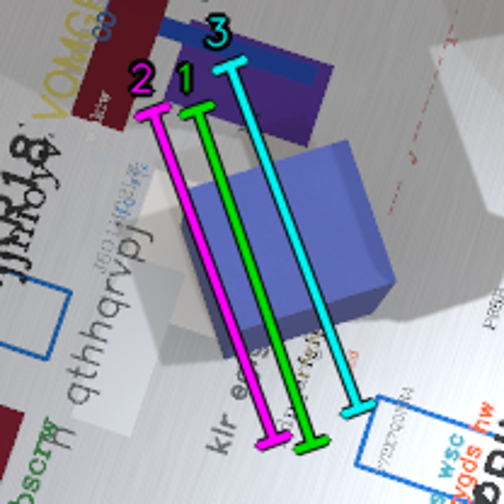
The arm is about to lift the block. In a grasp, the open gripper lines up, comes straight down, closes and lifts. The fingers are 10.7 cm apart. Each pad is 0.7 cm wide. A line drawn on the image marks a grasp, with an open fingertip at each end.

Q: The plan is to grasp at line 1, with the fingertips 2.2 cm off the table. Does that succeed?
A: Yes.
